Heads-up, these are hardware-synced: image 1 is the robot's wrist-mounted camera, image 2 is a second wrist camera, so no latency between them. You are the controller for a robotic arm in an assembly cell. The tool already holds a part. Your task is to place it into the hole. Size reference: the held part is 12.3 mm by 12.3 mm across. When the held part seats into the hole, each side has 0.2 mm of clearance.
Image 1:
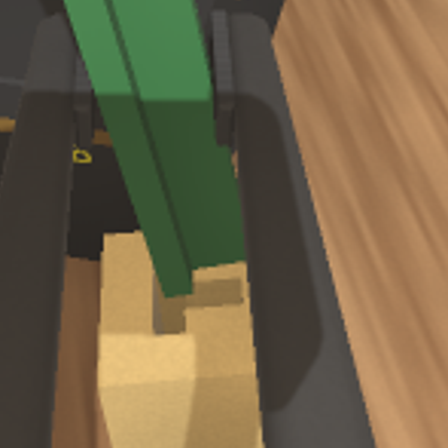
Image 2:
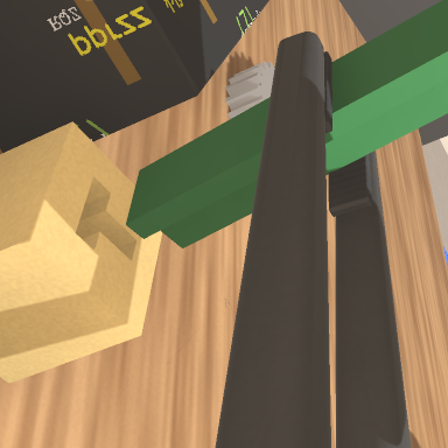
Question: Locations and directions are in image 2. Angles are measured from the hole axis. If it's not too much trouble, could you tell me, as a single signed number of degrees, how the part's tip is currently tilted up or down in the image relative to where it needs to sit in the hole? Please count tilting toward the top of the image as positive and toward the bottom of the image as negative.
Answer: -5°
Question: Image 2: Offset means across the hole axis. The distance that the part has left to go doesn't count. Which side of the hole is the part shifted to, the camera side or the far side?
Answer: The far side, 1.3 mm.
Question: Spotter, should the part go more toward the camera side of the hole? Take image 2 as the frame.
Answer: Yes
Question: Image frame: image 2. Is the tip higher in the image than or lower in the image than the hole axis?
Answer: lower
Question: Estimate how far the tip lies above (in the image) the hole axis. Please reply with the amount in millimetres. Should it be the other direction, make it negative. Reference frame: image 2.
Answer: -1.6
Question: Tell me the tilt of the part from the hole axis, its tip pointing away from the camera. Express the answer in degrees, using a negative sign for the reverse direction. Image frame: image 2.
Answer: 4
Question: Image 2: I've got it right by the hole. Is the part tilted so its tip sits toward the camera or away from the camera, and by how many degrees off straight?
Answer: Tip away from the camera, 4°
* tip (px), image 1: (208, 257)
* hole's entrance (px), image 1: (197, 294)
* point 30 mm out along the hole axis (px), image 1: (178, 140)
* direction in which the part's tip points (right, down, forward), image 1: [0.17, 0.75, 0.64]
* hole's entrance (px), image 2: (110, 227)
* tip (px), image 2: (157, 219)
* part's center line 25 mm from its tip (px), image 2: (281, 153)
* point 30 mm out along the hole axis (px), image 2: (269, 162)
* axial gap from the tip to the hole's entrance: 7.7 mm
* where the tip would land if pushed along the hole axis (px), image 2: (118, 235)
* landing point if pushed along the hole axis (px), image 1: (212, 293)
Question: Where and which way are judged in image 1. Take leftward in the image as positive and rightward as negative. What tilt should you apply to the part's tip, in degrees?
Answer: 6°
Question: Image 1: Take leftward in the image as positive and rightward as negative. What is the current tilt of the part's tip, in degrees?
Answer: -6°
